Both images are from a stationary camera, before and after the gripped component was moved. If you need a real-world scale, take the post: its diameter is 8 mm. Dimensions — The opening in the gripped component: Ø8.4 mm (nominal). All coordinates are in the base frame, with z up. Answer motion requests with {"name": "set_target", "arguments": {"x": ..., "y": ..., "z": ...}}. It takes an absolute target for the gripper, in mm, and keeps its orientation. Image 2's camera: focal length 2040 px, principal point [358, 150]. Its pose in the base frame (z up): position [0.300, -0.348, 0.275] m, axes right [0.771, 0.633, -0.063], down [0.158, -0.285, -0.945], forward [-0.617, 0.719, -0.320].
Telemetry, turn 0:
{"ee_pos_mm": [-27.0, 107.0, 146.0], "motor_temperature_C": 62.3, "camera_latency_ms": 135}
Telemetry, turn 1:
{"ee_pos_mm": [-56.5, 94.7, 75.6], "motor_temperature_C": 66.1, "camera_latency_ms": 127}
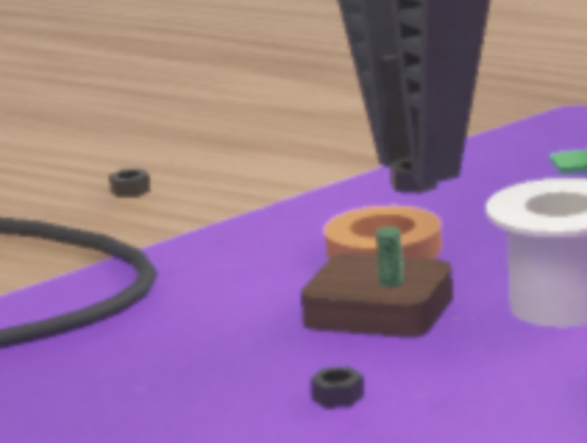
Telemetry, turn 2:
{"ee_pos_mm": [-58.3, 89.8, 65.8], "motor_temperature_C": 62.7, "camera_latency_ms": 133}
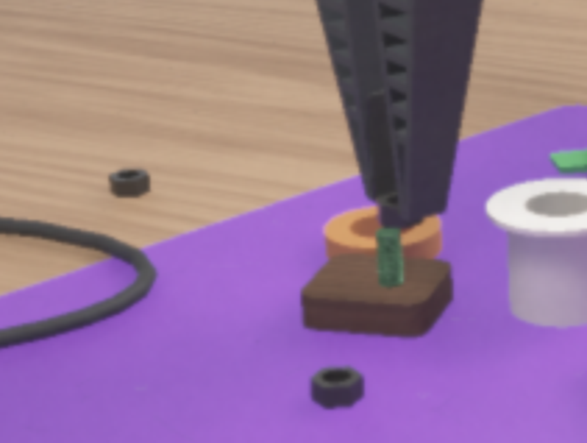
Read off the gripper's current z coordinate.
65.8
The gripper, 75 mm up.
{"name": "set_target", "arguments": {"x": -58.3, "y": 89.8, "z": 140.8}}
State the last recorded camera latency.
133 ms
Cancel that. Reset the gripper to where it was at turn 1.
{"name": "set_target", "arguments": {"x": -56.5, "y": 94.7, "z": 75.6}}
